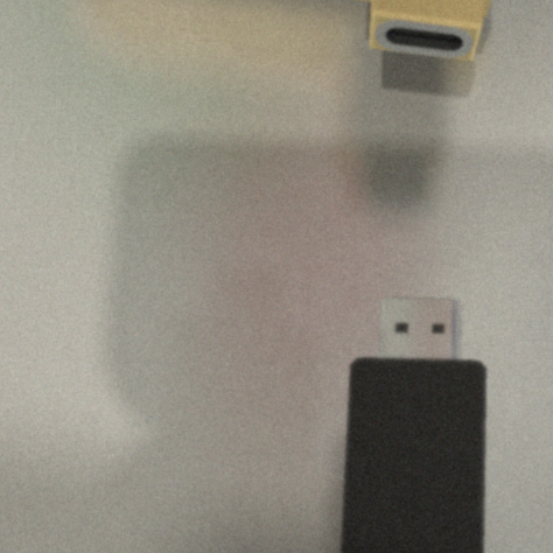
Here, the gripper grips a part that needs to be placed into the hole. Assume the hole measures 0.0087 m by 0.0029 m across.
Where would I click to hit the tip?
(421, 300)
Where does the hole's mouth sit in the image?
(424, 39)
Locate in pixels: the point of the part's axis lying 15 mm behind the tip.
(417, 446)
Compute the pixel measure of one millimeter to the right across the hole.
9.1
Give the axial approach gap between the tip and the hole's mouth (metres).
0.0309 m
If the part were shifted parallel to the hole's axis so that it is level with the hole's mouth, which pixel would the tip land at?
(428, 34)
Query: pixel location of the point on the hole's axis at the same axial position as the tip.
(418, 303)
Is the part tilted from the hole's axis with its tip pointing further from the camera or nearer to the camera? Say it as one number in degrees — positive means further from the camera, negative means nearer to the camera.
-1
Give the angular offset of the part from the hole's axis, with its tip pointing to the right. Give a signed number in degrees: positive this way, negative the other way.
0
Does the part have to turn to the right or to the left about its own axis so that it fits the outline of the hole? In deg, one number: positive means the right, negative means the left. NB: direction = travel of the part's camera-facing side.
9
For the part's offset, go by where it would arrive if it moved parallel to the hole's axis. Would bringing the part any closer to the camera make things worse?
Yes
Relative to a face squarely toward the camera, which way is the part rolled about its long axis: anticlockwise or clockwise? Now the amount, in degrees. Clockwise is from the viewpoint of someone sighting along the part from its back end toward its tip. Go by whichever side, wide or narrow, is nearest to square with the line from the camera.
Anticlockwise, 3°
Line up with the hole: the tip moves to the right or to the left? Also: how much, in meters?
Left, 0.0004 m
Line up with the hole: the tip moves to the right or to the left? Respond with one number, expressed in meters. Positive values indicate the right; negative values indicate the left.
-0.0004
